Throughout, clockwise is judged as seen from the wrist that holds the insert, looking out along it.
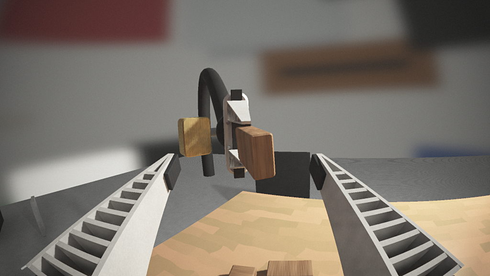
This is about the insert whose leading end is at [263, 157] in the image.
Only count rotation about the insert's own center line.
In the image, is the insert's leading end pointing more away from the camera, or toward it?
Toward
